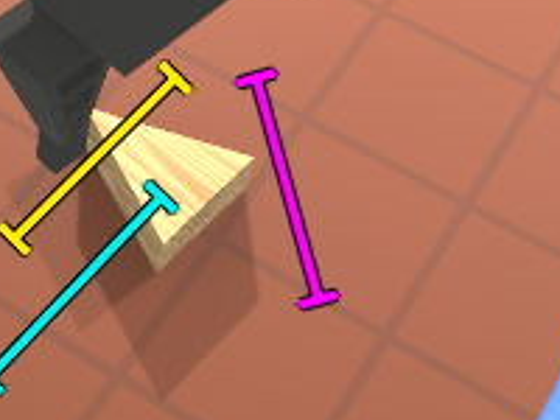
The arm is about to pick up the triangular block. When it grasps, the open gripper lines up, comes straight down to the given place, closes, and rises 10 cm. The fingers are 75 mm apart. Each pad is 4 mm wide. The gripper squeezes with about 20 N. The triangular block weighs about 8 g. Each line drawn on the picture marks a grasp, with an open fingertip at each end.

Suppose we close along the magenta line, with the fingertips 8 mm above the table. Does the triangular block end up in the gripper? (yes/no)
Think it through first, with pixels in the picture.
Open fingertips: [256, 78] and [318, 299]
Way in: clear.
Between the pads: nothing. They close 7 mm to the side of it.
Answer: no
